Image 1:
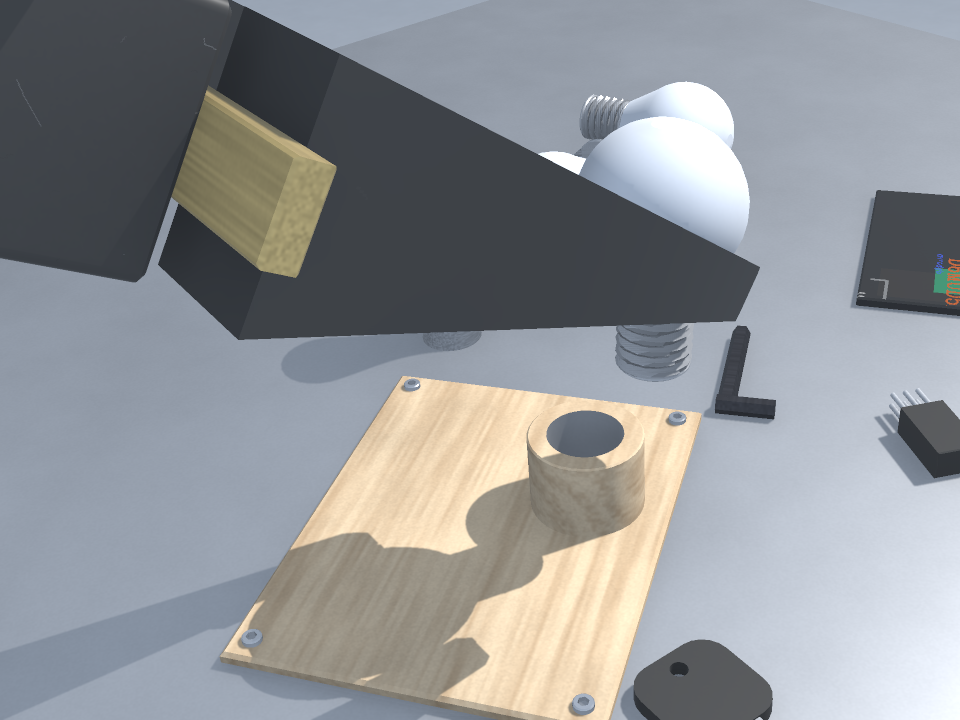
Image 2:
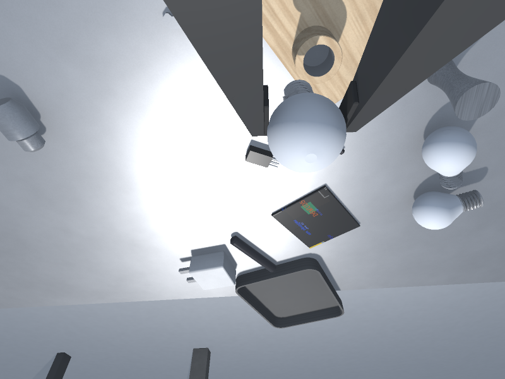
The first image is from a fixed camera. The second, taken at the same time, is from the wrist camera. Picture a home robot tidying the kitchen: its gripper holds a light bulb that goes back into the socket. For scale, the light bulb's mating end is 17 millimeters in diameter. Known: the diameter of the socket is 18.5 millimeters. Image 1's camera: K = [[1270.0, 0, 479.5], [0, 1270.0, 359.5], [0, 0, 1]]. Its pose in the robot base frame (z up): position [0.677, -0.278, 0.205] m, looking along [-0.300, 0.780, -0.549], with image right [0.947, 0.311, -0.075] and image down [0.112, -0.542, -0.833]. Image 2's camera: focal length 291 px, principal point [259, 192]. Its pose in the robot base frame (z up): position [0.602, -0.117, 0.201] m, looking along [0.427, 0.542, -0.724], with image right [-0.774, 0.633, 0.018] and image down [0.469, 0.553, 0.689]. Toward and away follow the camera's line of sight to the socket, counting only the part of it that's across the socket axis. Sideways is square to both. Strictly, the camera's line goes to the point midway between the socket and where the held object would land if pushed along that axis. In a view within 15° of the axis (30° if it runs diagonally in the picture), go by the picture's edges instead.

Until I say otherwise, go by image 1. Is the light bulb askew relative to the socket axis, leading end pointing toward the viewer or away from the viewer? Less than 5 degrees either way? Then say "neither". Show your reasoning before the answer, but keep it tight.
Leading end at [653, 362]
50 mm back along its center line: [662, 152]
If it were straight, that would be at [653, 154]
The difference has a component of 2.0 px away from the viewer
At about 2.1 px/mm, that's 2.0 / 2.1 = 1.0 mm
Its tail end leans asin(1.0 / 50) = 1° that way, so its leading end points toward the viewer
Answer: neither

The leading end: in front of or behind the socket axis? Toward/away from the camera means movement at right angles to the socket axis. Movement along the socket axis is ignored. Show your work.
Image 1: leading end at [653, 362], socket at [585, 433]
Image 2: leading end at [297, 93], socket at [318, 61]
Let g be the gap along the axis, d the offset away from image 1's camera, and s the offset to the right in image 1
s ≈ 15.8 mm
In image 1 it looks 15.1 mm out along the axis: 0.8 g + 0.6 d - 0.02 s = 15.1
In image 2 it looks 9.1 mm out along the axis: 0.38 g + 0.86 d + 0.34 s = 9.1
Solving: g = 24.0 mm, d = -6.3 mm
Answer: in front

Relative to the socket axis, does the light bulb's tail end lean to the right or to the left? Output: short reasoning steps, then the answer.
Leading end at [653, 362]
50 mm back along its center line: [662, 152]
If it were straight, that would be at [653, 154]
The difference has a component of 9.9 px to the right
At about 5.05 px/mm, that's 9.9 / 5.05 = 2.0 mm
Its tail end leans asin(2.0 / 50) = 2° that way, so its leading end points to the left
Answer: right
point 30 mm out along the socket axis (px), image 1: [581, 326]
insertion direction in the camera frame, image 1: [0.08, 0.83, 0.55]
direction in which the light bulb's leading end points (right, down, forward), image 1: [0.03, 0.84, 0.54]
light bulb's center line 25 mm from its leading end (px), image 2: [302, 118]
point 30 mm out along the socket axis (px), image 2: [328, 82]
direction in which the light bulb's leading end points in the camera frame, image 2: [-0.01, -0.72, 0.69]
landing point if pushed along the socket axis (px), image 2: [293, 76]
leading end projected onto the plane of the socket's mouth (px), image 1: [653, 448]
